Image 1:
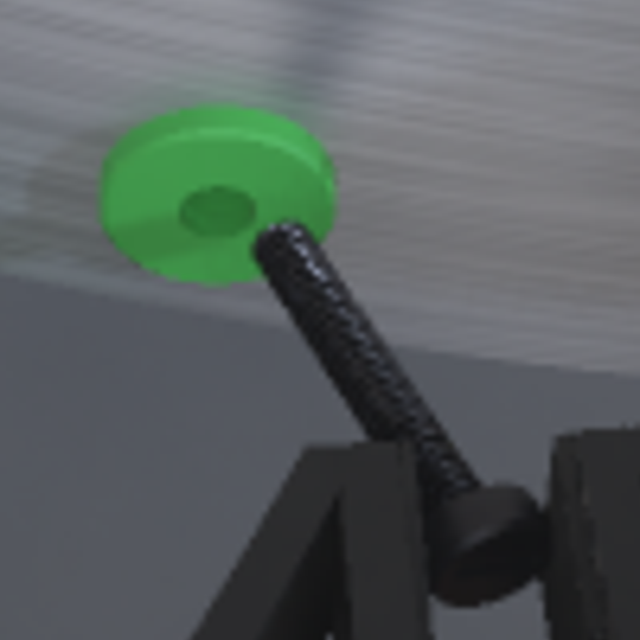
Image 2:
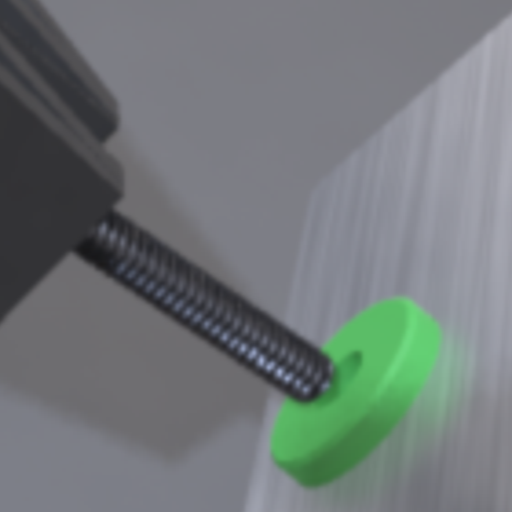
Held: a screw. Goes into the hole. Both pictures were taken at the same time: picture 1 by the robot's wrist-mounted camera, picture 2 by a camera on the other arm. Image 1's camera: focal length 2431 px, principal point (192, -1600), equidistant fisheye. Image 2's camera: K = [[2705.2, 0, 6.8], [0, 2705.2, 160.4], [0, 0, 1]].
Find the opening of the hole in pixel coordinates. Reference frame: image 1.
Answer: (217, 212)
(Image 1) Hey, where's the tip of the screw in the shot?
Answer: (279, 240)
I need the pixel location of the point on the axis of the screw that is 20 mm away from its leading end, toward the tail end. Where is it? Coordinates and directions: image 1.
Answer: (416, 449)
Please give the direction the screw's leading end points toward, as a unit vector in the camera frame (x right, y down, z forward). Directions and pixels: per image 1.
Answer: [-0.35, -0.01, 0.94]
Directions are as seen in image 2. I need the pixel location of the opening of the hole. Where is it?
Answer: (338, 379)
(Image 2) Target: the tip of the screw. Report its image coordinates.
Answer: (314, 379)
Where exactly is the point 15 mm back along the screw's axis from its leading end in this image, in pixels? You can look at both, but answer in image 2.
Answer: (163, 278)
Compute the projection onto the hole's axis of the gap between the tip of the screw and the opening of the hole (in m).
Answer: 0.003 m
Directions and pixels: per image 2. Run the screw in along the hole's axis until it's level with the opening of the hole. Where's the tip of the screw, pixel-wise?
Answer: (342, 402)
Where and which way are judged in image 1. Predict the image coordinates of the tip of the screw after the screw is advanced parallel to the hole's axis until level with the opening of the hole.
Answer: (278, 213)
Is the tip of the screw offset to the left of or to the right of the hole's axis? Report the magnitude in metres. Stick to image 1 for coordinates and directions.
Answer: right, 0.004 m
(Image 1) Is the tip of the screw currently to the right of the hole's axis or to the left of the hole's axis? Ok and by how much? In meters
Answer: right, 0.004 m
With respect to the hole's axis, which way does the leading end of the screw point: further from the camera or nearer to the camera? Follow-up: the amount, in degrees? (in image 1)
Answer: further, 1°
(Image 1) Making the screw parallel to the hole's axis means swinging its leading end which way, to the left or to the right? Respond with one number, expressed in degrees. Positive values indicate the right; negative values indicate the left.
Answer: 20
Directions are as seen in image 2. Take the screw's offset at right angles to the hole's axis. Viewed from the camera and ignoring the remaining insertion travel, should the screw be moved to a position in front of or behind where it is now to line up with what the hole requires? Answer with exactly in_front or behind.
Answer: behind
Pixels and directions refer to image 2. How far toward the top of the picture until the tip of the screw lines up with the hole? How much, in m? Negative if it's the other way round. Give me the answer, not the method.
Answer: 0.001
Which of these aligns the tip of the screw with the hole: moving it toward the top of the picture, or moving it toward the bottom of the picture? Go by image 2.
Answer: up
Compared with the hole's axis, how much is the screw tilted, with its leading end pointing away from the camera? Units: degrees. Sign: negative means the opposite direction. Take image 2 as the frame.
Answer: 20
